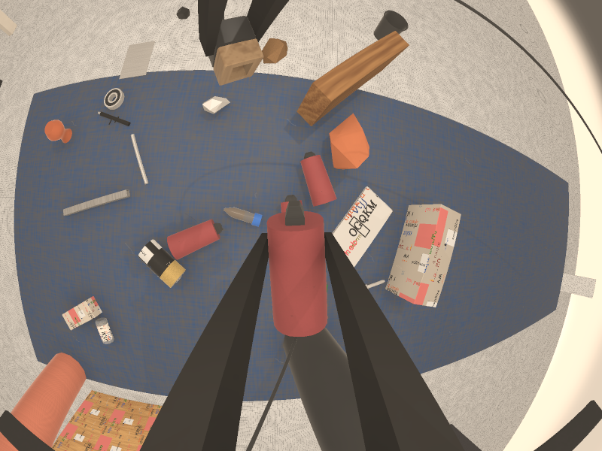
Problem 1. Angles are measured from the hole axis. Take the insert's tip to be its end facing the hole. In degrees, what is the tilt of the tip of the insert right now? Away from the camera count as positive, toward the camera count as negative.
-4°

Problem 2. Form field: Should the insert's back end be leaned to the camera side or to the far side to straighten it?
The back end should be leaned 4° to the camera side.

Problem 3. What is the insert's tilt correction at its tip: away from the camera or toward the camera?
The tip needs 4° away from the camera.

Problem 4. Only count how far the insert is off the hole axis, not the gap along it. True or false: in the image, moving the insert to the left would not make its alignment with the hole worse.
True

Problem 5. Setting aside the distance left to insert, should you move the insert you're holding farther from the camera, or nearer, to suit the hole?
Nearer

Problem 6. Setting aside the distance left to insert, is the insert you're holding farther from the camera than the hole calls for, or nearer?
Farther

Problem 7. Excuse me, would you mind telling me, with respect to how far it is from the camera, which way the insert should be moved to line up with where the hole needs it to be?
Nearer the camera

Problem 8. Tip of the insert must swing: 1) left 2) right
1

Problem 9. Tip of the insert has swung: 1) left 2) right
2
